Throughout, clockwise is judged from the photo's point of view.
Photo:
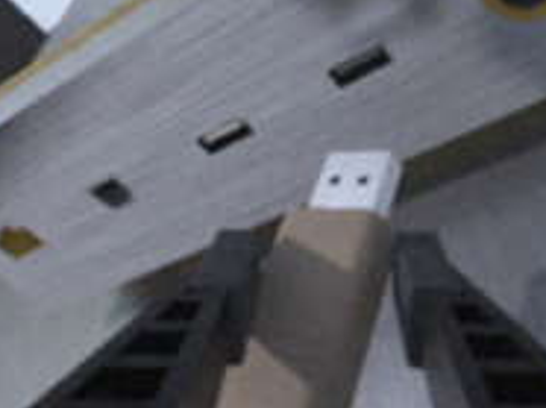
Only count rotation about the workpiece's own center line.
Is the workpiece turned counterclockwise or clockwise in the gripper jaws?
counterclockwise

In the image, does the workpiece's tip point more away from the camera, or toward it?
away
